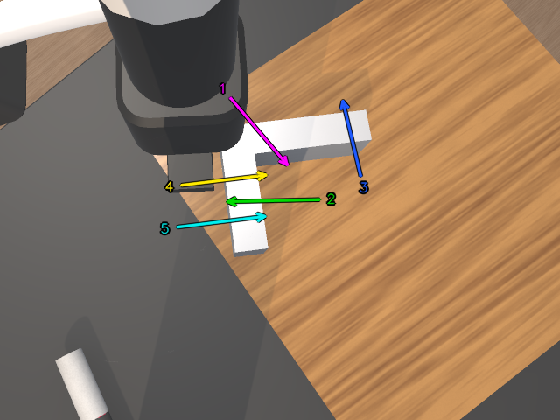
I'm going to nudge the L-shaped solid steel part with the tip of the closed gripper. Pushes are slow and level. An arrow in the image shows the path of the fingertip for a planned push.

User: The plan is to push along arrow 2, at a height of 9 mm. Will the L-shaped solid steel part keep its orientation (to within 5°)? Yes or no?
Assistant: No
